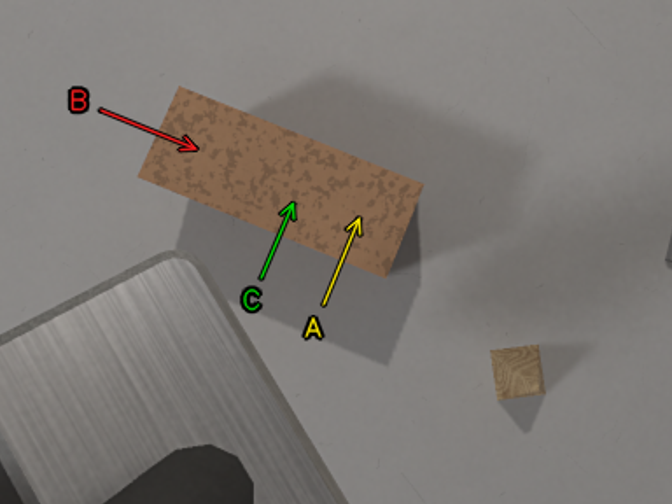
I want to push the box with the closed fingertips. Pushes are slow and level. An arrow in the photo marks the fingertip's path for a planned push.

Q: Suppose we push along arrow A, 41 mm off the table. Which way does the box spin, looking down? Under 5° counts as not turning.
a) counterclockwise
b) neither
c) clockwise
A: a

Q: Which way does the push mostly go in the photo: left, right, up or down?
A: up

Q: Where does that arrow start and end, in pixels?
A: From (323, 304) to (358, 219)
